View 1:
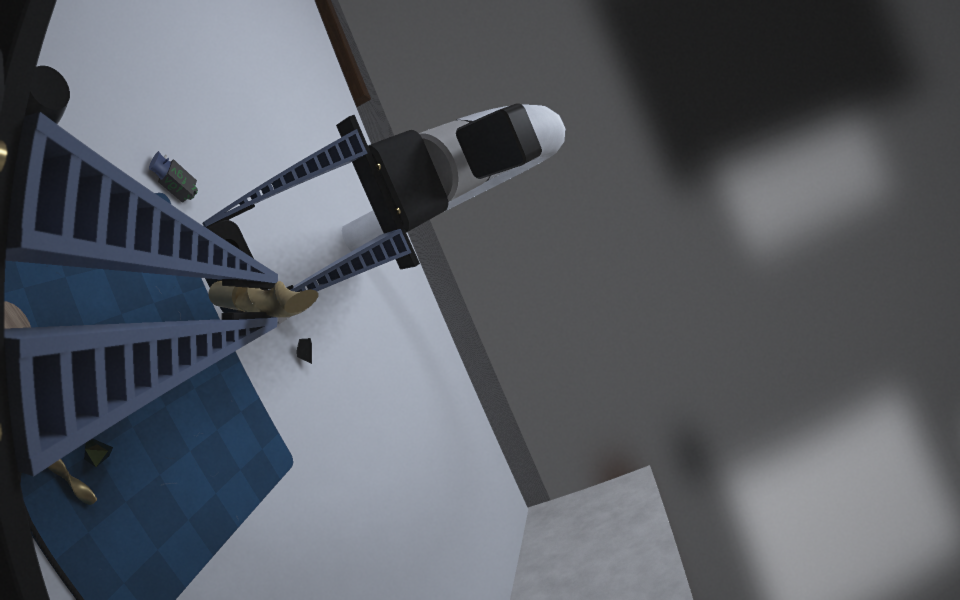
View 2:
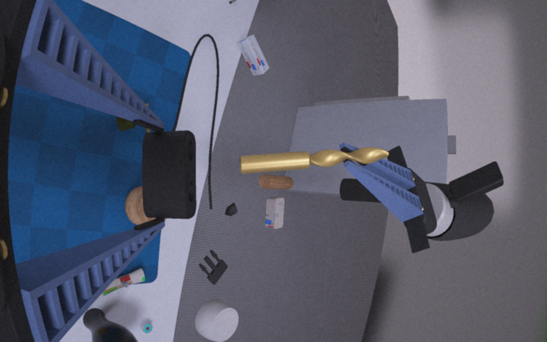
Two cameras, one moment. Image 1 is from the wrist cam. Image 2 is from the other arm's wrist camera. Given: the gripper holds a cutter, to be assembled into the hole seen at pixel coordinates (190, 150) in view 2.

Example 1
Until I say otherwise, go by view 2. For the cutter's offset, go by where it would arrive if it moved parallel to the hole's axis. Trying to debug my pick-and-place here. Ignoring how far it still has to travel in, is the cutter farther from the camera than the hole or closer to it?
Farther

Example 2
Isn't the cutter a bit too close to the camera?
No

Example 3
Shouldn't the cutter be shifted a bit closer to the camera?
Yes

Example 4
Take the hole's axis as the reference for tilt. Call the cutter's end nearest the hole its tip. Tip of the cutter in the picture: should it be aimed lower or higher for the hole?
higher

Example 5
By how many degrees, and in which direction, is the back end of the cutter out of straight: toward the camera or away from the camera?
5°, away from the camera

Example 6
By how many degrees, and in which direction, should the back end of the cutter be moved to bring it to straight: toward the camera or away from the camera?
5°, toward the camera

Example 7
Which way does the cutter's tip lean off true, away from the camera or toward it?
Toward

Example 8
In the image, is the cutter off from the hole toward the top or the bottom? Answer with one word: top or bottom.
bottom
